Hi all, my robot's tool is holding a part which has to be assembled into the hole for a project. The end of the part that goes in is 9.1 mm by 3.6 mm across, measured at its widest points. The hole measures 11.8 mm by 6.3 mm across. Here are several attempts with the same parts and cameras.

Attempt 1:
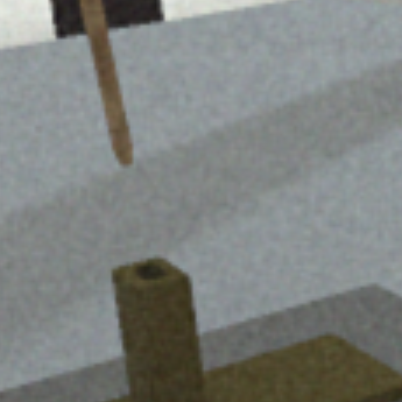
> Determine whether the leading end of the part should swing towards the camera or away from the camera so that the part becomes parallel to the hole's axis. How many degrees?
9° away
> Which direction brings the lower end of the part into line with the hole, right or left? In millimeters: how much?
1.8 mm right
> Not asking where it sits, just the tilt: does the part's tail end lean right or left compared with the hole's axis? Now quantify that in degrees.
4° left
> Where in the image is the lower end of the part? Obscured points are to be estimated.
(126, 165)
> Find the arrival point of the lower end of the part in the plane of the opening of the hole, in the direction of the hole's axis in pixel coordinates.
(142, 274)

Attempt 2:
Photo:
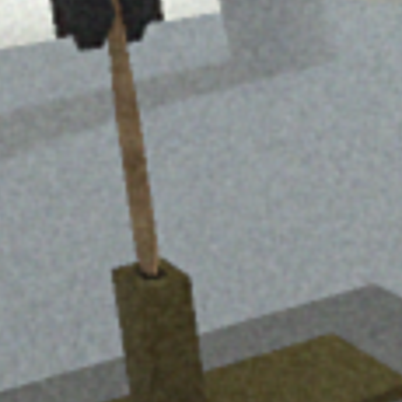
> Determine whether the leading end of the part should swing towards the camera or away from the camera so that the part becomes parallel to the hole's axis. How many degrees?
0°
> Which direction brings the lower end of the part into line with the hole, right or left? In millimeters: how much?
0.0 mm
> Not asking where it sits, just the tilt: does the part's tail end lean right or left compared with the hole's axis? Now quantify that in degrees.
0°
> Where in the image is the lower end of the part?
(149, 271)
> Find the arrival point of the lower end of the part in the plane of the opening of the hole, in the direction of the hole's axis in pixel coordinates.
(149, 272)

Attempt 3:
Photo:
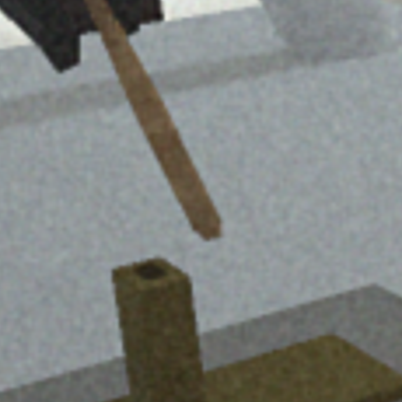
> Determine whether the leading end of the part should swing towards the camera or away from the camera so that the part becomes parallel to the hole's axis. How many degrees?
2° towards
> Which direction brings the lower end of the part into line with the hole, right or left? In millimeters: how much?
16.2 mm left
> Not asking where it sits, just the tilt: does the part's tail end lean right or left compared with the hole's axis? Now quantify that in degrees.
18° left
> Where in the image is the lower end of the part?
(213, 237)
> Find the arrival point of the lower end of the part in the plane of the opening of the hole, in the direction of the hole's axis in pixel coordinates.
(213, 240)

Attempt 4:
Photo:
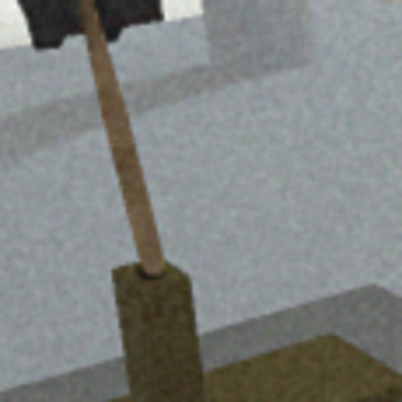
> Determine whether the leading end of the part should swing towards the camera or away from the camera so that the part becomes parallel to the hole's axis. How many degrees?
5° away
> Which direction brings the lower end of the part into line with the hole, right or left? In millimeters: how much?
1.2 mm left
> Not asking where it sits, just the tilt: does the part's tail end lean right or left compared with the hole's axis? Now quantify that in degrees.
6° left
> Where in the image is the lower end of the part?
(155, 272)
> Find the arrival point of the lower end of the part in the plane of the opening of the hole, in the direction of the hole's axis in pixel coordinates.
(155, 276)

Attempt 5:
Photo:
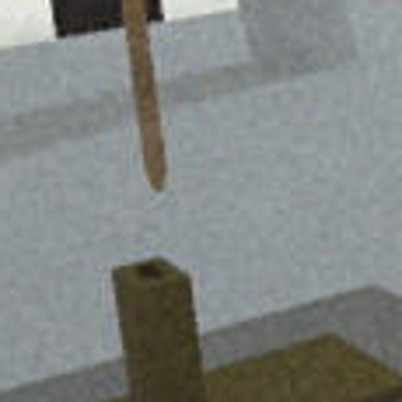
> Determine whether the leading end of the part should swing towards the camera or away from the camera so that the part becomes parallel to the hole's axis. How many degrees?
0°
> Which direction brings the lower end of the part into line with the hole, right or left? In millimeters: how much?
4.5 mm left
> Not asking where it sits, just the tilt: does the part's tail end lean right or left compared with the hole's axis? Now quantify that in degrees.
0°
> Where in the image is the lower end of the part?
(158, 188)
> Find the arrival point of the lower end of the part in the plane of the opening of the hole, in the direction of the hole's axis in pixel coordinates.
(171, 284)

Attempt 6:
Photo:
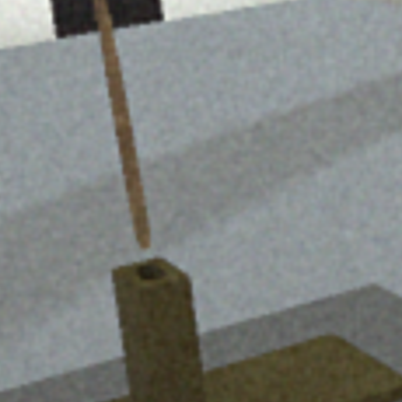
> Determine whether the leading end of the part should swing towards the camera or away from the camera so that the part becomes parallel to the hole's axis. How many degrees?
8° towards
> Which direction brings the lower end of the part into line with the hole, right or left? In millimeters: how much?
0.3 mm right
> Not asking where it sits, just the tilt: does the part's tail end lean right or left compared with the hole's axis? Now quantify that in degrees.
2° left
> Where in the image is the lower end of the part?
(144, 244)
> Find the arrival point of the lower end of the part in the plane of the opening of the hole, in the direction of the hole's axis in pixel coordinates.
(148, 275)

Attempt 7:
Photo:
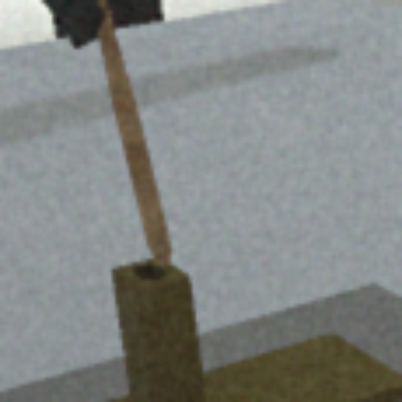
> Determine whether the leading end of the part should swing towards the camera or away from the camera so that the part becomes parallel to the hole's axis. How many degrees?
6° away
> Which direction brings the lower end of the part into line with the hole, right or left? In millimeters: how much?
3.6 mm left
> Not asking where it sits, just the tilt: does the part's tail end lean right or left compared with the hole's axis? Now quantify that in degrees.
6° left
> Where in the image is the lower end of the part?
(164, 264)
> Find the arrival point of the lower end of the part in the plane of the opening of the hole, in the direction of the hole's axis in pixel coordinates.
(164, 268)

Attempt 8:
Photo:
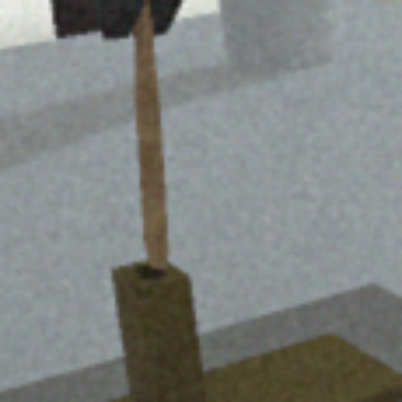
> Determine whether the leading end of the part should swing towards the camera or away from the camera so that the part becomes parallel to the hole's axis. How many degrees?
2° away
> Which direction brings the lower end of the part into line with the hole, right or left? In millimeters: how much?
2.0 mm left
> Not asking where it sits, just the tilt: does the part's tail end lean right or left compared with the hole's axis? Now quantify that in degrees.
4° right
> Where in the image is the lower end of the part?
(157, 266)
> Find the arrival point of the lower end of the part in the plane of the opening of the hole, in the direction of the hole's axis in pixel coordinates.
(158, 272)
